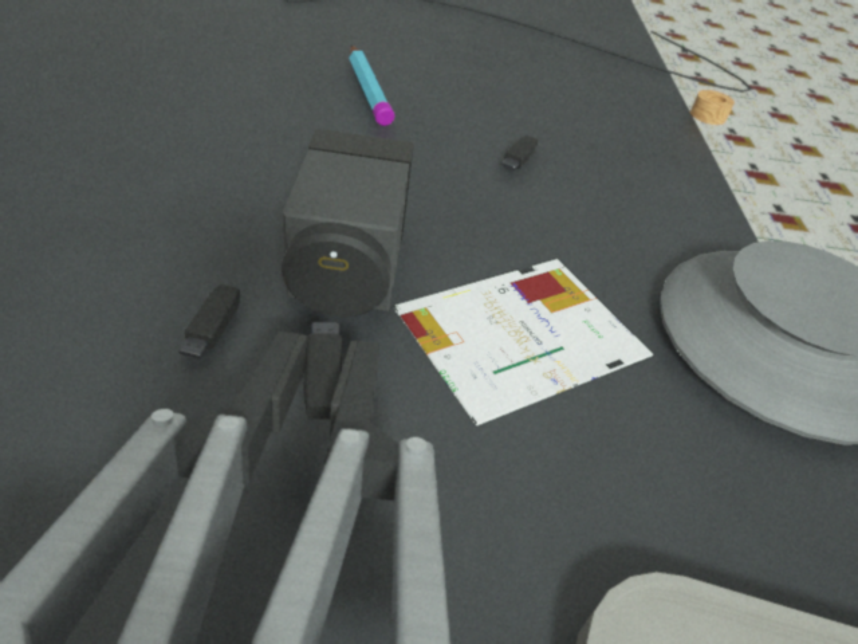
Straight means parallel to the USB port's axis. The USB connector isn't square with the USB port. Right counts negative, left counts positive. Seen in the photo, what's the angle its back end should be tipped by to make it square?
9°
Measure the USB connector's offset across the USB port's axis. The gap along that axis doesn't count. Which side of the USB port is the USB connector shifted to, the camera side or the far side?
The camera side, 3.0 mm.
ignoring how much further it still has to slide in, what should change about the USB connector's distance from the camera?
make it farther
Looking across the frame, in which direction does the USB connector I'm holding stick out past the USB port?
To the right.
